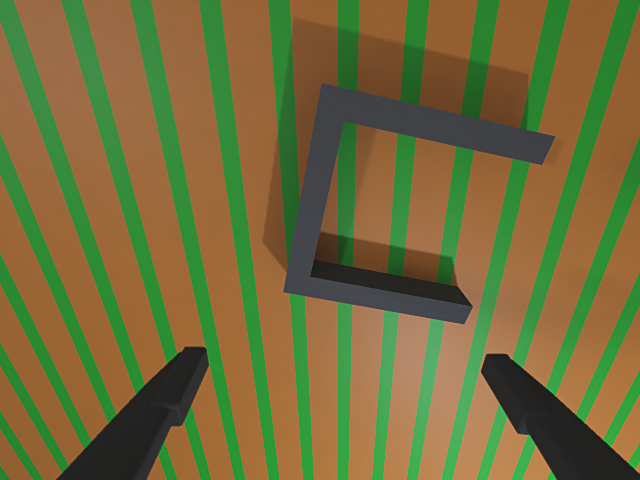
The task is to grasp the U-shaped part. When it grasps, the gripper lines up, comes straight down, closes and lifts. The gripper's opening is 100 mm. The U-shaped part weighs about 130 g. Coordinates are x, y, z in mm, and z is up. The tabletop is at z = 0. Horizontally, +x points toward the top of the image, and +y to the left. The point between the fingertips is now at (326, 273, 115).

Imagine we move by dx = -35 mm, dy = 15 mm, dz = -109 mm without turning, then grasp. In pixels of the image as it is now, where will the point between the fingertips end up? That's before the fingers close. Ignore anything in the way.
(314, 283)

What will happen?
A finger hits the U-shaped part on the way in.

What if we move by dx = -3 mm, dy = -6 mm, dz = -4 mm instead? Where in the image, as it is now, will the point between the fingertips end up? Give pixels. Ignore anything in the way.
(359, 357)

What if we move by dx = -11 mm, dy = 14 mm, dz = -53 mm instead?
(311, 300)

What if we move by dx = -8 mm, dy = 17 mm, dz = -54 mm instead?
(306, 295)

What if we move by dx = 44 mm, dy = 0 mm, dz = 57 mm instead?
(382, 428)

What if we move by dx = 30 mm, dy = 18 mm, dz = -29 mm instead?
(299, 251)

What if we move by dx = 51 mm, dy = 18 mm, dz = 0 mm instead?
(291, 229)

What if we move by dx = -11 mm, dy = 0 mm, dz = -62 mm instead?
(337, 291)
